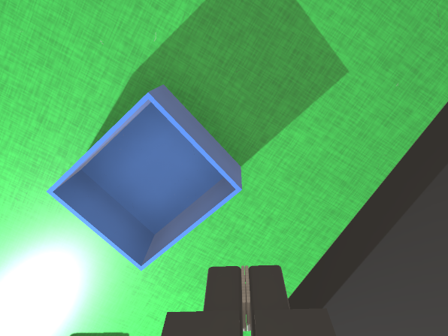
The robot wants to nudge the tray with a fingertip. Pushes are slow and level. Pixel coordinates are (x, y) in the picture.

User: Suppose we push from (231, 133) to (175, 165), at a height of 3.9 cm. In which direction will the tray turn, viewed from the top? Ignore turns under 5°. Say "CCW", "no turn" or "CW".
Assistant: no turn
